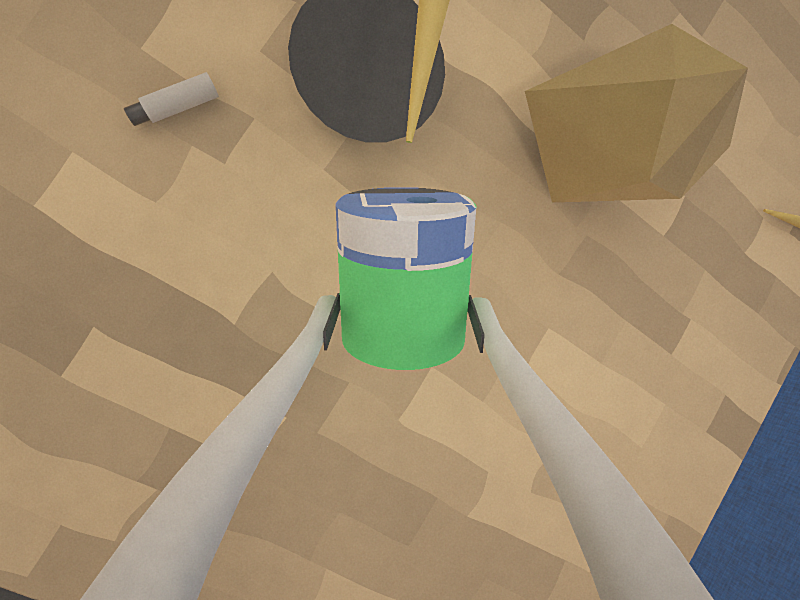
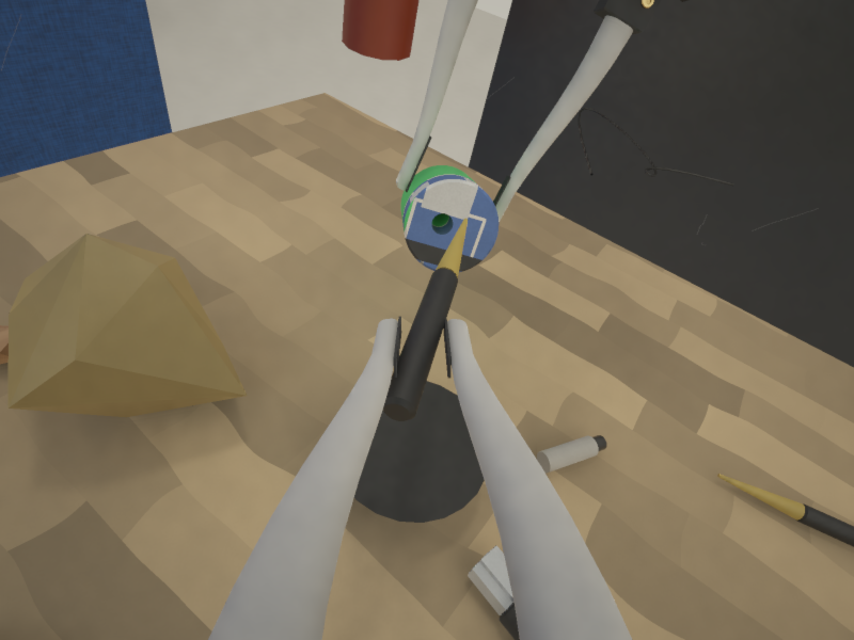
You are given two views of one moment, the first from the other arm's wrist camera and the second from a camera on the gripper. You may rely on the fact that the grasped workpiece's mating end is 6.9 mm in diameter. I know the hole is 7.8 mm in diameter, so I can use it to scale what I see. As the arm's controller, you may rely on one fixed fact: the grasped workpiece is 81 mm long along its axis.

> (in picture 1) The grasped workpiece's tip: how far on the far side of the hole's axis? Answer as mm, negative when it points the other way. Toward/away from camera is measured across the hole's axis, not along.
-7.0

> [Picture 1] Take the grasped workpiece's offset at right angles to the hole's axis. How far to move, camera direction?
7.0 mm away from the camera.

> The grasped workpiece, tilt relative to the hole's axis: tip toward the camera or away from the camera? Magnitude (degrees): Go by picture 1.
toward, 23°

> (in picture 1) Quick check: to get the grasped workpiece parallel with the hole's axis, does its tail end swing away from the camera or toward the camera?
toward

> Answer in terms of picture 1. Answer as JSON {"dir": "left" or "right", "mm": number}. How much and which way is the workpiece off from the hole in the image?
{"dir": "left", "mm": 3.4}

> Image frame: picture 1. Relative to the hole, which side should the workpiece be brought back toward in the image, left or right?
Right

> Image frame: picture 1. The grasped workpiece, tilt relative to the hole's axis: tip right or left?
left

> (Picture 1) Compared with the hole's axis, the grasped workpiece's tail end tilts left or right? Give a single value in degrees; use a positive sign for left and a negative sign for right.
-9
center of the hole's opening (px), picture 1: [421, 199]
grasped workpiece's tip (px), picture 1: [408, 142]
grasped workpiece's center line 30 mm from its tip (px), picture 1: [433, 5]
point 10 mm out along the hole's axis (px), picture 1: [423, 158]
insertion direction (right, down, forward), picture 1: [-0.01, 0.91, 0.42]
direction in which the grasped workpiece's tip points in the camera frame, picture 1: [-0.18, 0.98, 0.03]
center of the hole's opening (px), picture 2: [442, 224]
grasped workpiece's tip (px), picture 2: [465, 219]
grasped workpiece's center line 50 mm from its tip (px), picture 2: [431, 316]
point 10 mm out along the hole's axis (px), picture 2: [445, 231]
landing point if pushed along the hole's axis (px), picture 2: [459, 210]
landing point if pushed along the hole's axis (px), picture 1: [407, 205]

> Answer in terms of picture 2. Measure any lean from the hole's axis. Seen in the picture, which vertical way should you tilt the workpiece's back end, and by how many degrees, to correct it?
Up, 16°

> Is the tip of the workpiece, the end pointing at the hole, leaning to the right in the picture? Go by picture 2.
Yes

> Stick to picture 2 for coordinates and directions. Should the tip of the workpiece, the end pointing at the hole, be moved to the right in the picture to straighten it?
No
